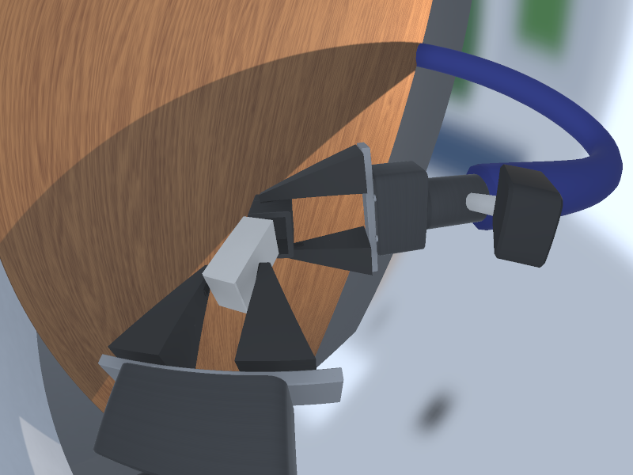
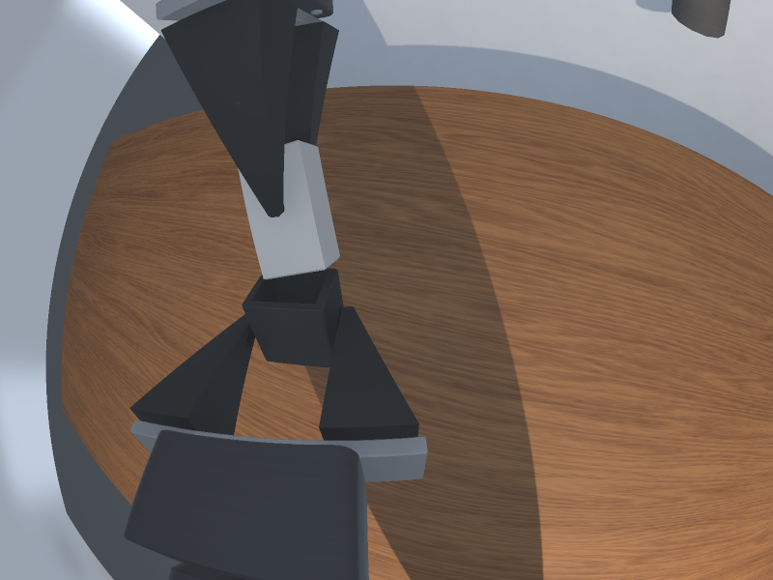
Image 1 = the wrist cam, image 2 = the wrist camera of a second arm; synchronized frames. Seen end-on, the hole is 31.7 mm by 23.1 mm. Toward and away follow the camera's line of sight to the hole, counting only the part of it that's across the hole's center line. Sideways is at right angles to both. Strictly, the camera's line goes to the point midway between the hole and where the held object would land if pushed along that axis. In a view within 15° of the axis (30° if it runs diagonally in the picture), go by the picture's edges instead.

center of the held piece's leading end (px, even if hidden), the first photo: [262, 234]
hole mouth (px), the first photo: [271, 237]
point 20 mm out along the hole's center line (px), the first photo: [269, 252]
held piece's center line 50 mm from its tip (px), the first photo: [229, 289]
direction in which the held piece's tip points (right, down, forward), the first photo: [0.25, -0.64, 0.72]
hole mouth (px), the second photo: [290, 286]
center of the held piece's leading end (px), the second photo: [303, 268]
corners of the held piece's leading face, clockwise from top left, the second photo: [266, 279], [285, 267], [338, 258], [324, 269]
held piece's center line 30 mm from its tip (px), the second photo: [288, 205]
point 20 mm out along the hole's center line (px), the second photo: [280, 249]
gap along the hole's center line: 6.1 mm
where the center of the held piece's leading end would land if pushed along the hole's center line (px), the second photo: [305, 279]
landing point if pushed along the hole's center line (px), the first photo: [262, 230]
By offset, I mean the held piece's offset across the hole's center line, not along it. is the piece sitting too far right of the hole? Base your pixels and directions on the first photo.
no
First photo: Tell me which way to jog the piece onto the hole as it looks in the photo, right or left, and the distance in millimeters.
Right, 7.1 millimeters
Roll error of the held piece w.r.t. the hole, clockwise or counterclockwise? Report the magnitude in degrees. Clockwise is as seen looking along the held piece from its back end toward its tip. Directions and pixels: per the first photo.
0°
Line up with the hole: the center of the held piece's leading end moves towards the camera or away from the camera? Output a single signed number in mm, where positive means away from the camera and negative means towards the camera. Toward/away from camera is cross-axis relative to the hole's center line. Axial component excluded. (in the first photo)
4.1
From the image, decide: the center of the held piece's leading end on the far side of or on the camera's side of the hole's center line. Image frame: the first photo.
camera's side
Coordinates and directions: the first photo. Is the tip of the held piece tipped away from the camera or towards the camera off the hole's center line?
towards
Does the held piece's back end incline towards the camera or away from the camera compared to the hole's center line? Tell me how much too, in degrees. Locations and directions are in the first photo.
away, 15°
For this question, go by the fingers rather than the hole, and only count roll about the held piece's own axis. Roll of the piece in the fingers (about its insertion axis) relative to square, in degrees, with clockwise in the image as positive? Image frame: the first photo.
-2°
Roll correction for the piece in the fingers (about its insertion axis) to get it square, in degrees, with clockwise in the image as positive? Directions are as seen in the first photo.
2°
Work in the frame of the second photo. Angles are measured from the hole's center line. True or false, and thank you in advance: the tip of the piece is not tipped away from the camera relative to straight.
True
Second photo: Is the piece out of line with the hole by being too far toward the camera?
No
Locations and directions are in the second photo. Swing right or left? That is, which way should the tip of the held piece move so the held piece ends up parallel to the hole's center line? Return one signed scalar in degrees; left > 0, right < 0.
0
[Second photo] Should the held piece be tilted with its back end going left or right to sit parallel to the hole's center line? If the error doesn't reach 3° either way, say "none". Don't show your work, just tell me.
none
